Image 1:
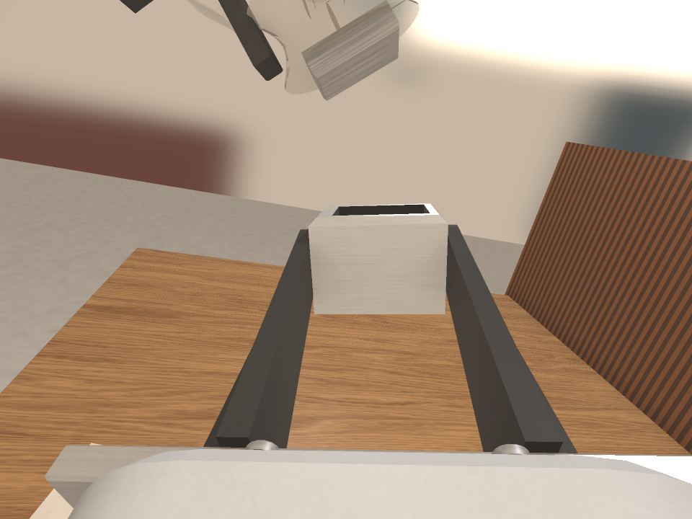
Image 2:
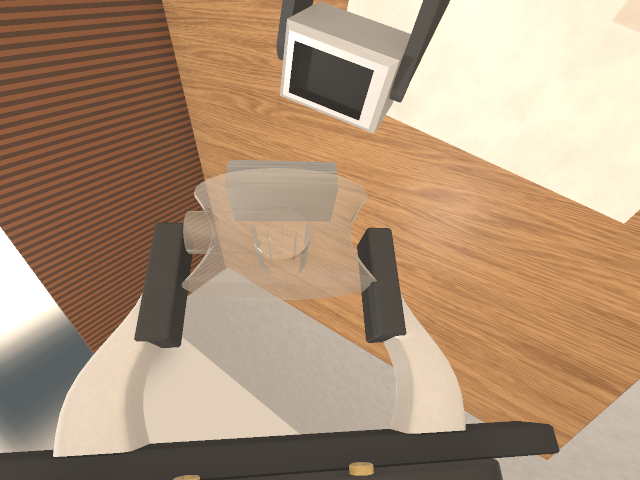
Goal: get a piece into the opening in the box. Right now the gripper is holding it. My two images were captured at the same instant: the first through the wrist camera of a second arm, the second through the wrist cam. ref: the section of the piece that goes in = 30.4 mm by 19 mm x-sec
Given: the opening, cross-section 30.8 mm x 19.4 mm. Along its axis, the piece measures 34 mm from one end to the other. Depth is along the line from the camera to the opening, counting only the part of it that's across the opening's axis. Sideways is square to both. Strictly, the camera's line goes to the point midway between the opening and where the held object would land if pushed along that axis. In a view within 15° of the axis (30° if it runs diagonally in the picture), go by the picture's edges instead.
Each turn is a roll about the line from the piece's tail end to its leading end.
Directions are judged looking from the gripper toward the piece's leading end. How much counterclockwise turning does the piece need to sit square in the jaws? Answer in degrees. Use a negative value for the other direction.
-3
